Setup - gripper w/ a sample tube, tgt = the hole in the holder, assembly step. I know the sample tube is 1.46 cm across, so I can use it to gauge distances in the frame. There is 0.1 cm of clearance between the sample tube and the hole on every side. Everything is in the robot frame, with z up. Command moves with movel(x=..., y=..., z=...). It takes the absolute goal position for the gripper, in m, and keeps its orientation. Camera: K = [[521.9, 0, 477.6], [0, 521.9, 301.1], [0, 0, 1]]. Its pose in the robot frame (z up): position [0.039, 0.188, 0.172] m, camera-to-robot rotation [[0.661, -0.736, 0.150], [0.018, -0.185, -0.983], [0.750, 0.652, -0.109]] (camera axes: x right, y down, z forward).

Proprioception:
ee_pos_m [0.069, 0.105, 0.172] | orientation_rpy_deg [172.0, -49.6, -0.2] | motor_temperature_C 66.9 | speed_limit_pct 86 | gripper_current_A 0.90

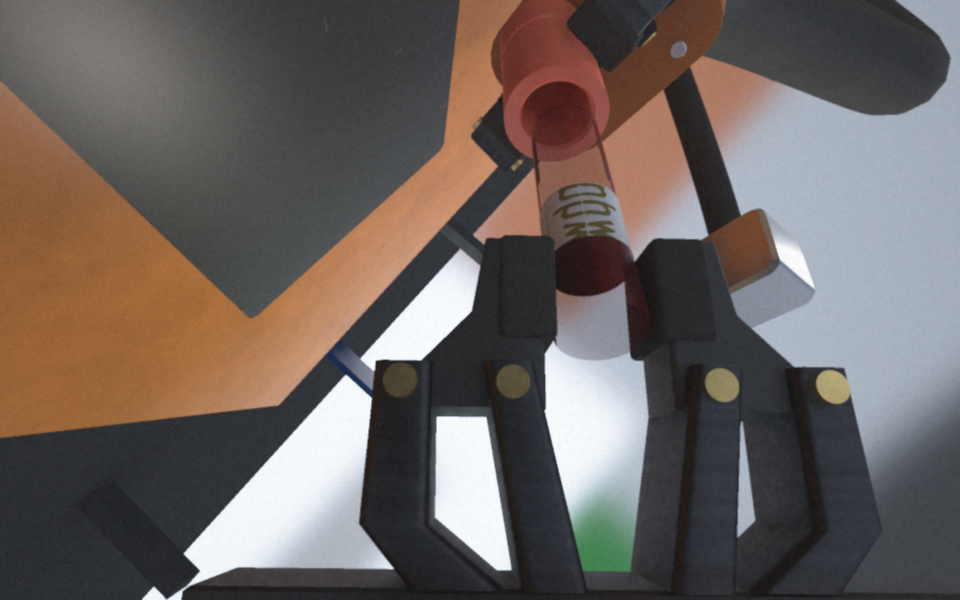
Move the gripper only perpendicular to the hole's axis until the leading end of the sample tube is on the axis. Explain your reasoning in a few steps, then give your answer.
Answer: Now at [0.069, 0.105, 0.172]
Move by [-0.001, -0.001, 0.000]
x: 0.069 - 0.001 = 0.068
y: 0.105 - 0.001 = 0.104
z: 0.172 + 0.000 = 0.172
Answer: movel(x=0.068, y=0.104, z=0.172)
